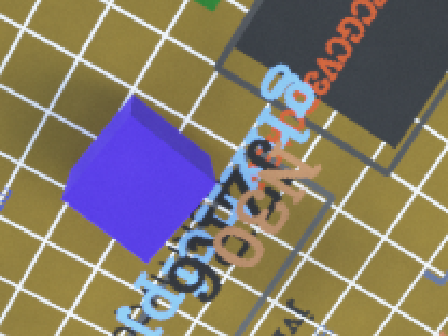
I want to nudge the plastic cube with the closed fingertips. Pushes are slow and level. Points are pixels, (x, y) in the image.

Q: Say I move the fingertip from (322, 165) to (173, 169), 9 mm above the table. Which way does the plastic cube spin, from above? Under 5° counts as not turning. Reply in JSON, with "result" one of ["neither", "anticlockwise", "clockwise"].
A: {"result": "neither"}
